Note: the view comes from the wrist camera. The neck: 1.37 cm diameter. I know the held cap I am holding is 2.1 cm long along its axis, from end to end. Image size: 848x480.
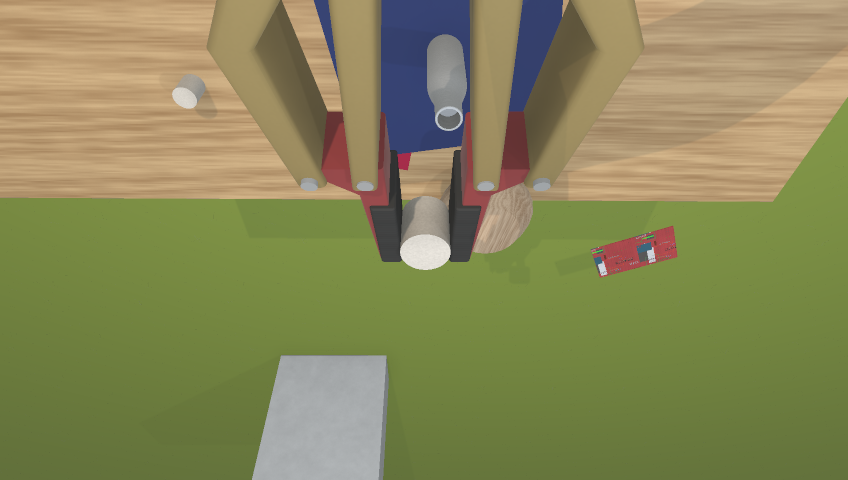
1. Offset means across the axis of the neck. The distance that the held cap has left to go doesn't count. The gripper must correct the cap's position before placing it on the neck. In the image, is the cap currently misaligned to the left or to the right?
To the left

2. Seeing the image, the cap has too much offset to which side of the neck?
The left

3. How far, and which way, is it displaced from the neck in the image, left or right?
11.4 mm left
